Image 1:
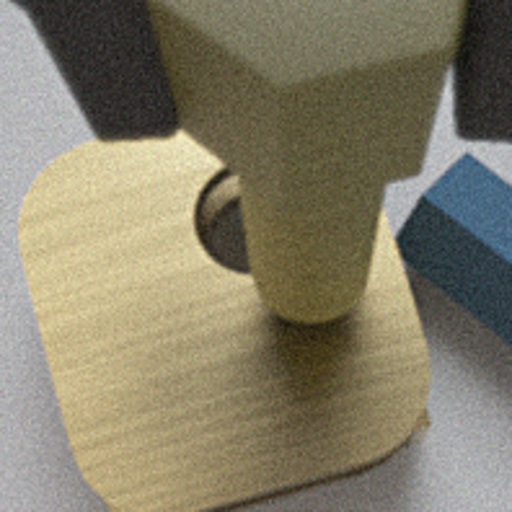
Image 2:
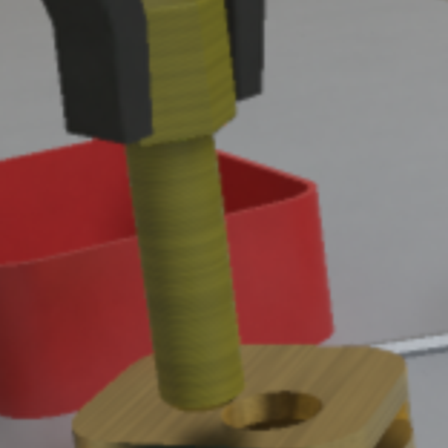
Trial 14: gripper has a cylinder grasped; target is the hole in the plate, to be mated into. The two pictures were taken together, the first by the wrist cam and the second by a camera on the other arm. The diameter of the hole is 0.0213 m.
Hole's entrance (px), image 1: [258, 214]
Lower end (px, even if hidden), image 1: [310, 271]
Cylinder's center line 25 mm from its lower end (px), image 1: [312, 211]
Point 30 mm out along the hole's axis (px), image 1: [244, 141]
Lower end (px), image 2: [203, 398]
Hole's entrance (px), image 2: [271, 410]
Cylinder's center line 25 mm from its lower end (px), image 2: [188, 286]
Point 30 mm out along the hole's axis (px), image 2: [254, 274]
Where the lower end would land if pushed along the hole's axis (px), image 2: [205, 417]
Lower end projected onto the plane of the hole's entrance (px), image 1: [311, 278]
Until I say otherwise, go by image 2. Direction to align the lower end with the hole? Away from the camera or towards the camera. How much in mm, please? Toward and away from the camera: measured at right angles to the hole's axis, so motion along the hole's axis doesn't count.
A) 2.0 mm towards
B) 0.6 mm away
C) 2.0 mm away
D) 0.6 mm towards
D
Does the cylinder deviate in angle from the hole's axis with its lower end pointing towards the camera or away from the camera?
Away
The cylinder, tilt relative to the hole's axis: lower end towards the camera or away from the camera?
Away
